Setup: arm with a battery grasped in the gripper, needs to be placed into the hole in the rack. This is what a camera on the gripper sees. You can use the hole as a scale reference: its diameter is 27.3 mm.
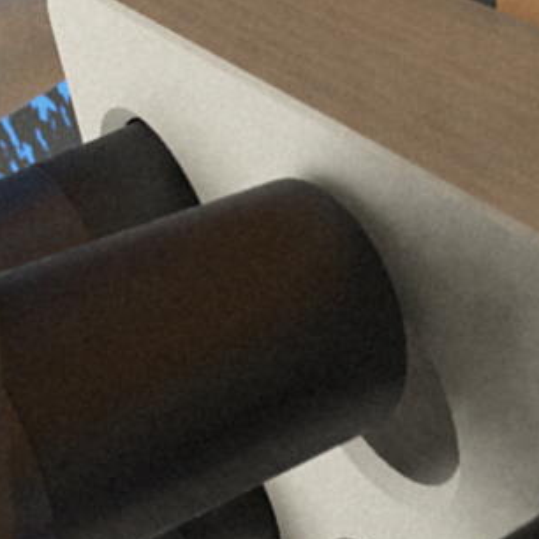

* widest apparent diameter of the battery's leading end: 266 px
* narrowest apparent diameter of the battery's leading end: 142 px
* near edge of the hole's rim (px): (417, 355)
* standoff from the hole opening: 3 mm
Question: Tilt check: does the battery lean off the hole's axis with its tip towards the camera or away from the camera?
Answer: away
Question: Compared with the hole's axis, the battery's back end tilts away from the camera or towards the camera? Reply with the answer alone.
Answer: towards
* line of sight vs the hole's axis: 65.7 degrees
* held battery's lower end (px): (321, 306)
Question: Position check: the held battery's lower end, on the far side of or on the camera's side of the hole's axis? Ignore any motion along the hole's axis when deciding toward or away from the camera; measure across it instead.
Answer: camera's side
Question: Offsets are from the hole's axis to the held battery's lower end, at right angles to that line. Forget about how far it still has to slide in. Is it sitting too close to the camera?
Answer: Yes
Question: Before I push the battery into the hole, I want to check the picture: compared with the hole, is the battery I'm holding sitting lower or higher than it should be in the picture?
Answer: higher
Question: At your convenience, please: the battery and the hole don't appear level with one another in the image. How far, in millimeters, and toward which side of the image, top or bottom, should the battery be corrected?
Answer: Toward the bottom, 8 mm
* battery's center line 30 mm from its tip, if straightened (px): (46, 446)
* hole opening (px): (362, 379)
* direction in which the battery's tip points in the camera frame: [0.78, -0.36, 0.51]
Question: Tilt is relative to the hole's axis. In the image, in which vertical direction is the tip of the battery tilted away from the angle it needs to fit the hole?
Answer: Down
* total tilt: 8.8 degrees
